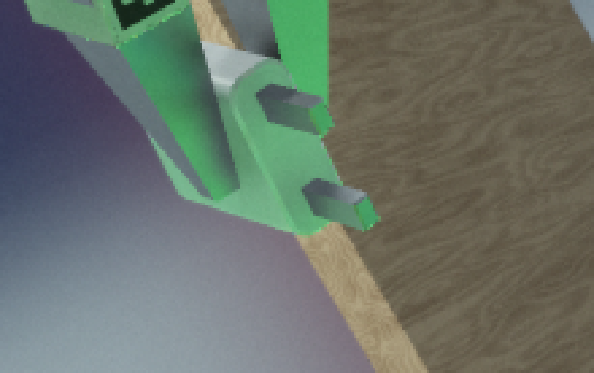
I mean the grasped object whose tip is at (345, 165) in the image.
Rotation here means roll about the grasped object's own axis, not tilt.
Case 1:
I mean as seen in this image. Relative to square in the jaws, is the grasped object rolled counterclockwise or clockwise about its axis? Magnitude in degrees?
Counterclockwise, 5°
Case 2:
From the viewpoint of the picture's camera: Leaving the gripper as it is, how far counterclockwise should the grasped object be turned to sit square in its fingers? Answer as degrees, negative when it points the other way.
-5
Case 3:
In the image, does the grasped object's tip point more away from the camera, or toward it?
Toward
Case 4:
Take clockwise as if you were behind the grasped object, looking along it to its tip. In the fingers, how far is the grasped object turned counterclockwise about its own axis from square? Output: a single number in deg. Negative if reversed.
-5
